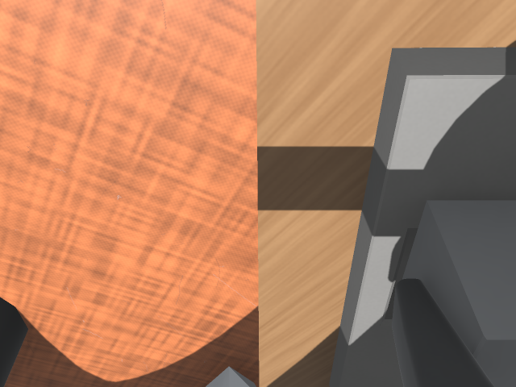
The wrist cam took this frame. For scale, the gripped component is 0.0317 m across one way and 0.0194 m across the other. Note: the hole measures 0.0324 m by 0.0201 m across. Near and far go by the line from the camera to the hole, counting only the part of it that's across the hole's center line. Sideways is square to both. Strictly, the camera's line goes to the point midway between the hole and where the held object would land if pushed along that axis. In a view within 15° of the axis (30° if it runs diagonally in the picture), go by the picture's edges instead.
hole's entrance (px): (441, 281)
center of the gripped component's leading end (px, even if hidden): (454, 254)
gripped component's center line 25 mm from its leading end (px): (501, 363)
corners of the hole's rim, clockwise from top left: (412, 232), (509, 231), (465, 322), (385, 323)
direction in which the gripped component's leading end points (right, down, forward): [0.00, -0.65, 0.76]
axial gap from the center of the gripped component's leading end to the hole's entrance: 1 mm
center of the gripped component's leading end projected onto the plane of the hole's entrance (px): (452, 250)
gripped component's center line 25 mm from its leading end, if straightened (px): (501, 363)
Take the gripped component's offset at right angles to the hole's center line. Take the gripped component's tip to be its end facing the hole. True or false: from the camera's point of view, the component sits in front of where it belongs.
True
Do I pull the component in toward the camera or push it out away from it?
Push it out away from the camera, 9 mm.
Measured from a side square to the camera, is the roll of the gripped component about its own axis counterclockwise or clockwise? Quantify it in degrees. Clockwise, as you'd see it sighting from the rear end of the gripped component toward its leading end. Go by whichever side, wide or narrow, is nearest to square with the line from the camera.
clockwise, 29.4°
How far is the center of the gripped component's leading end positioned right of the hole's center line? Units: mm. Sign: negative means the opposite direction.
5
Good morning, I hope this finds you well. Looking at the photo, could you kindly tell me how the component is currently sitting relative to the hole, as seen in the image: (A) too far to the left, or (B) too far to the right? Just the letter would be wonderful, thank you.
B
